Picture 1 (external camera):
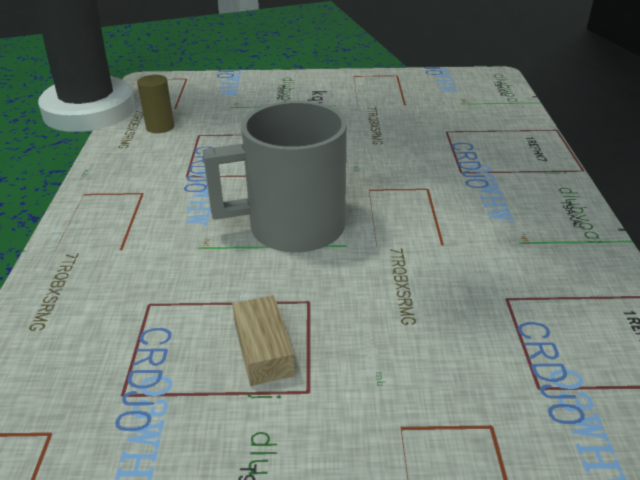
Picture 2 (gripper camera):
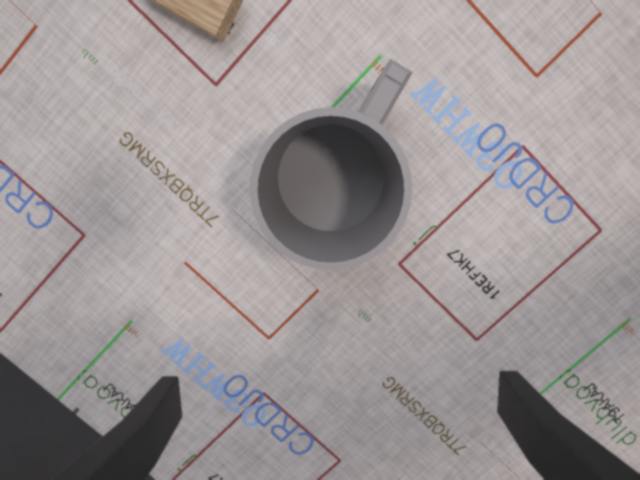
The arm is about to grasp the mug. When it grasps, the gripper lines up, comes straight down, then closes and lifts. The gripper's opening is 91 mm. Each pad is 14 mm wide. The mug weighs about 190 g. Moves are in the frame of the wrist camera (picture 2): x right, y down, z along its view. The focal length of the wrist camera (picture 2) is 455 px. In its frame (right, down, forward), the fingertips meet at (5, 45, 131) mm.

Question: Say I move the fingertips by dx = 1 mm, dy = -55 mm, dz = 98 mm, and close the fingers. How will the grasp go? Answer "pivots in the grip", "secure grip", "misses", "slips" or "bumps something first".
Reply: secure grip

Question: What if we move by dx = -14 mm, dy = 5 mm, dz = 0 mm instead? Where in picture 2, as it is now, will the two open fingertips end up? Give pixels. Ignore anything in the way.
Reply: (133, 416) and (449, 411)

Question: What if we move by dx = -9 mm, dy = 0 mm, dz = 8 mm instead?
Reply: (158, 388) and (457, 384)

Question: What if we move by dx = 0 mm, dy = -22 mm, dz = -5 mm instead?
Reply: (175, 325) and (505, 319)

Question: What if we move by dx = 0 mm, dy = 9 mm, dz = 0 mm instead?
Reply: (180, 426) and (497, 422)
